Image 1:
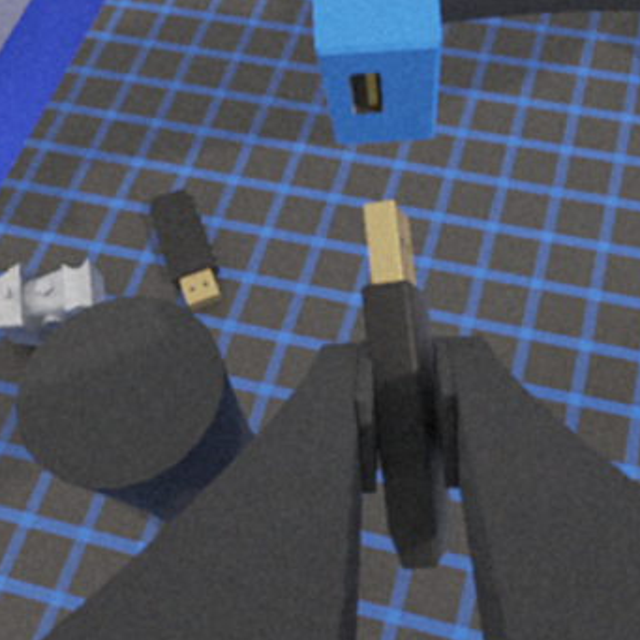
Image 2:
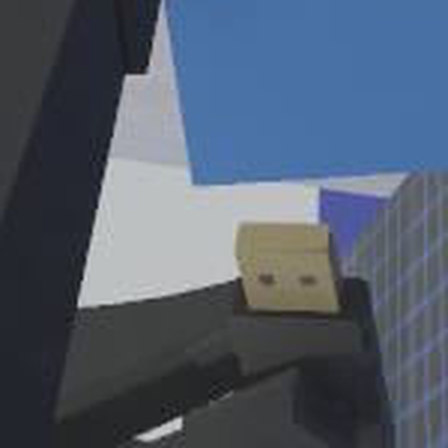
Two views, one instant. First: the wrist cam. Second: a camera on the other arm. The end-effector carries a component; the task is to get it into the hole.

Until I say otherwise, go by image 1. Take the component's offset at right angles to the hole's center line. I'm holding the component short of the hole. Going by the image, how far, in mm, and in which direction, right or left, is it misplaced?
2.0 mm, right
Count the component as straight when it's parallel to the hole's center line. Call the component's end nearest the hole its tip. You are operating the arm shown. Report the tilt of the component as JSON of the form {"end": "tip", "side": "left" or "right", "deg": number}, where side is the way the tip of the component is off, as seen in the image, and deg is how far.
{"end": "tip", "side": "left", "deg": 3.0}
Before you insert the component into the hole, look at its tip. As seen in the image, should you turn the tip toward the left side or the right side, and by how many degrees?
The right side, 3.0 degrees
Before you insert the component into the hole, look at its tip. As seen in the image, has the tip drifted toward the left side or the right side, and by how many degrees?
The left side, 3.0 degrees
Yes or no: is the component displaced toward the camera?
Yes
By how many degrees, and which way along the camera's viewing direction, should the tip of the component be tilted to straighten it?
5.5° away from the camera
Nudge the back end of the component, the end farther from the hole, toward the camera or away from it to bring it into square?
Toward the camera
